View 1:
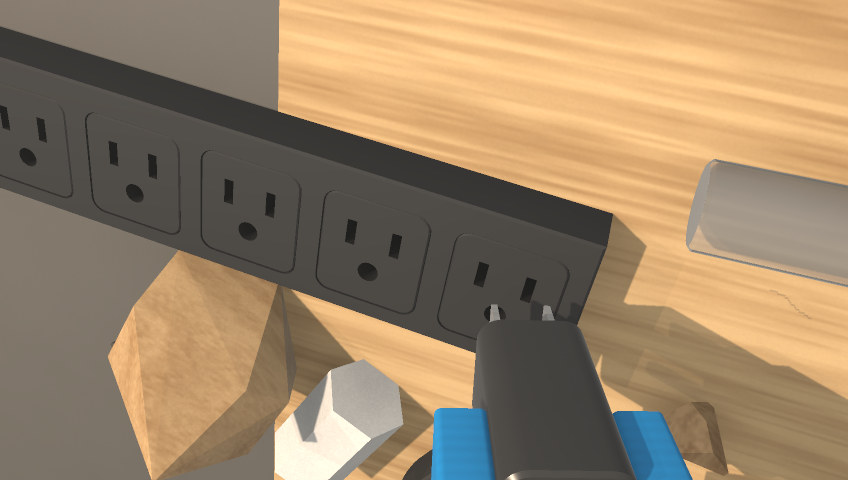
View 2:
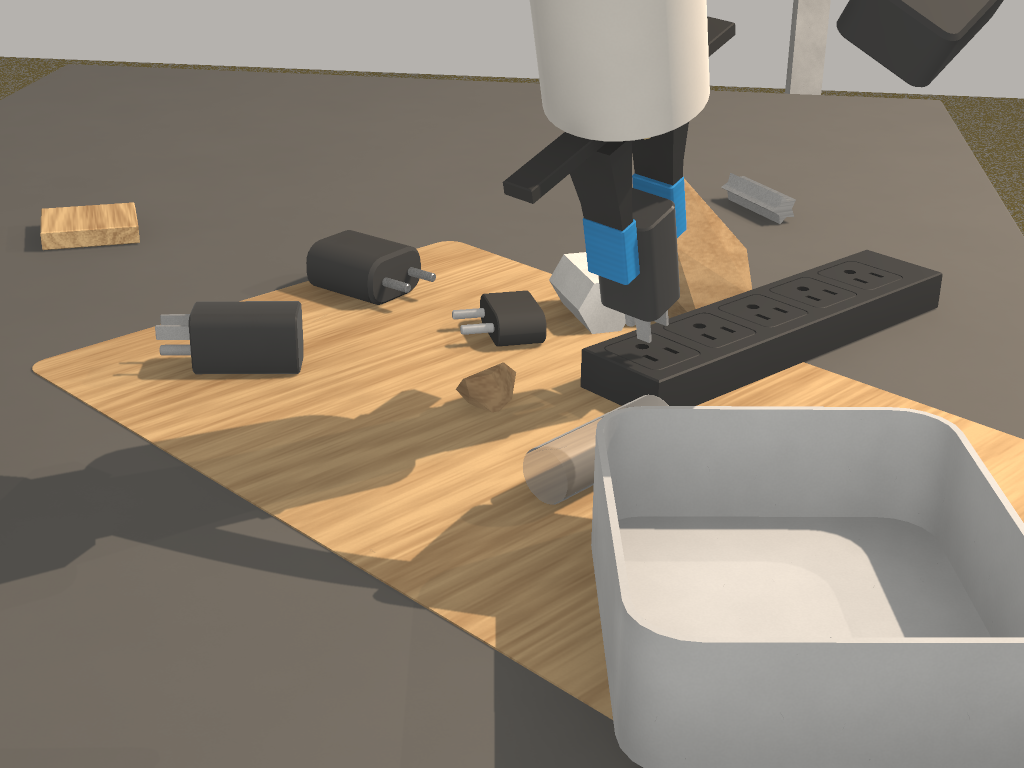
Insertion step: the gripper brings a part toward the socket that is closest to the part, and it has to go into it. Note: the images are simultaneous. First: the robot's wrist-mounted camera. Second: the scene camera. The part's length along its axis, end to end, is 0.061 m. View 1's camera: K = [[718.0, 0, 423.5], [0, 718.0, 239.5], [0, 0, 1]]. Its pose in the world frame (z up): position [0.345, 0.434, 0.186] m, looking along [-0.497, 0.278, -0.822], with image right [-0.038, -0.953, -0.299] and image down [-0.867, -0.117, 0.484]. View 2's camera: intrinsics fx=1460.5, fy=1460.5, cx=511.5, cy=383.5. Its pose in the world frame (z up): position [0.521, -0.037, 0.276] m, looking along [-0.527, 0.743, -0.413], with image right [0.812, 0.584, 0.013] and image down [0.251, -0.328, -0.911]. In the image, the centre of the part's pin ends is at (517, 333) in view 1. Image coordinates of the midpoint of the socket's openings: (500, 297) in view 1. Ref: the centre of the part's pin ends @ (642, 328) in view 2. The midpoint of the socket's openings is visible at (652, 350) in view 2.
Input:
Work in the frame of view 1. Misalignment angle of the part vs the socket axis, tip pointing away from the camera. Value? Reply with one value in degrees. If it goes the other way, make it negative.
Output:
8

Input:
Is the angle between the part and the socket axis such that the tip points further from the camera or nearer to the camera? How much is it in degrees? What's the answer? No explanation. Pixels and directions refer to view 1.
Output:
further, 8 deg

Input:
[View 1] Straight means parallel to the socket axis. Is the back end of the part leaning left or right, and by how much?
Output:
Right, 17°

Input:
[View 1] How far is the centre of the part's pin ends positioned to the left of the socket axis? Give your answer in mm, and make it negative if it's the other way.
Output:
-7

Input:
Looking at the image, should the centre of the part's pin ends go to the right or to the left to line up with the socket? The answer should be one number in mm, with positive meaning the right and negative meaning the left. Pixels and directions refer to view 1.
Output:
-7

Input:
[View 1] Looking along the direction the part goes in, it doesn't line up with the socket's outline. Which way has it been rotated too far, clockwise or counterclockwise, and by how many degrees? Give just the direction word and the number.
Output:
counterclockwise 9

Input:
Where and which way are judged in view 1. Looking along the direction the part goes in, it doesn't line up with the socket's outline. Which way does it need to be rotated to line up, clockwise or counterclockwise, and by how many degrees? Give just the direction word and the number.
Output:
clockwise 9
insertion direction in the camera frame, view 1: [0.30, -0.48, 0.82]
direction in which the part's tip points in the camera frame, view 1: [-0.01, -0.44, 0.90]
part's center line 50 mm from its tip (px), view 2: (635, 230)
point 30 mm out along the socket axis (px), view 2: (655, 284)
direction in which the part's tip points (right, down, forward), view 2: [0.12, 0.75, 0.65]
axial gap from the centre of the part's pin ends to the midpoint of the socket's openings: 12 mm
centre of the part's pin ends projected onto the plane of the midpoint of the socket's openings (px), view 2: (641, 355)
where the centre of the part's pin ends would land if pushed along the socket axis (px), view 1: (526, 305)

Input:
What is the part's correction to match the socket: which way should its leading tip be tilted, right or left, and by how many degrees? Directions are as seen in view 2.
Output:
Left, 6 degrees

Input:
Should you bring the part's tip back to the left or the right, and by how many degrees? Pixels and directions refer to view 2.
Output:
The left, 6°
